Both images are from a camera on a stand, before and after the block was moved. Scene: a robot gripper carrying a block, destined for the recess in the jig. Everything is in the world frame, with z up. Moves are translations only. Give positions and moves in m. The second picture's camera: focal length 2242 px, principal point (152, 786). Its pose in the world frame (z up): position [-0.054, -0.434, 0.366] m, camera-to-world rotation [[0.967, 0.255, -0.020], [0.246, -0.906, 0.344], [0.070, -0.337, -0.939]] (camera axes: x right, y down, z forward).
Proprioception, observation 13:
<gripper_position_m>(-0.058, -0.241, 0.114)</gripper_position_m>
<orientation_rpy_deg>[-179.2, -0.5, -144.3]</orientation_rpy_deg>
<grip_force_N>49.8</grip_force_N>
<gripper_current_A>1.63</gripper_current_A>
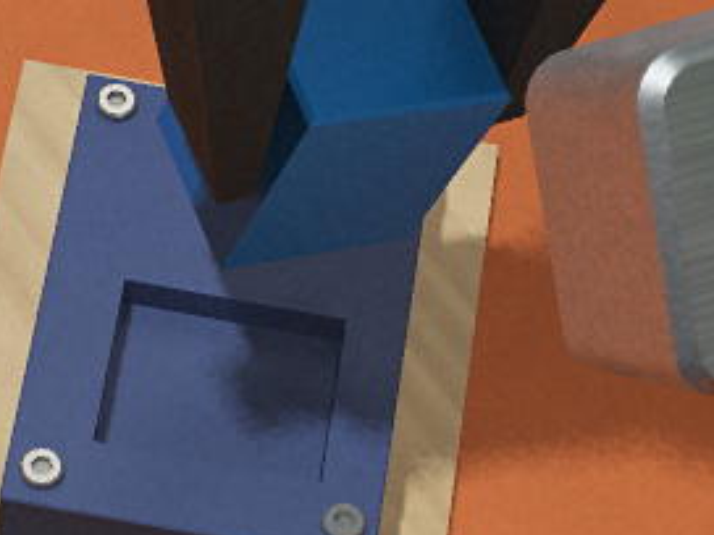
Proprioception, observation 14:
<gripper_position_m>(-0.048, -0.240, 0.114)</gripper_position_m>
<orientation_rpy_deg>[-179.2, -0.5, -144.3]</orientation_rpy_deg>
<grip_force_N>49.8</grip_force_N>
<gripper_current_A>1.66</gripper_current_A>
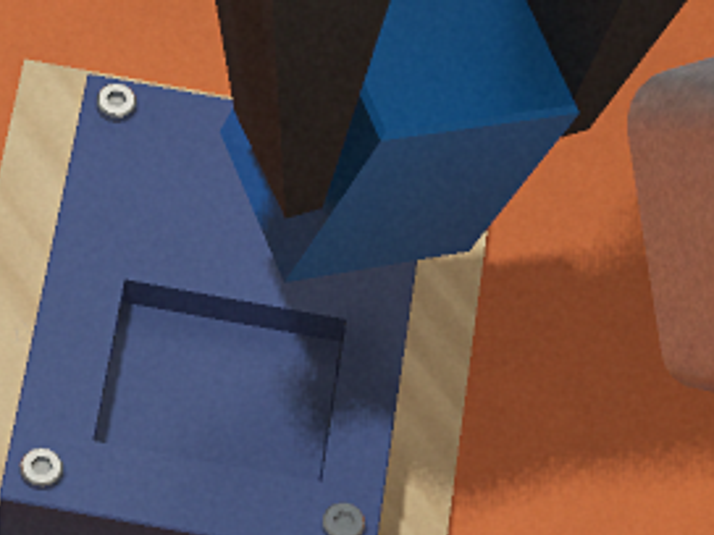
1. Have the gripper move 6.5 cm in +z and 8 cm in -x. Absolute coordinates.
(-0.128, -0.240, 0.179)

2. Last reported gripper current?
1.66 A

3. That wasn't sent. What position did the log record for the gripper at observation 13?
(-0.058, -0.241, 0.114)
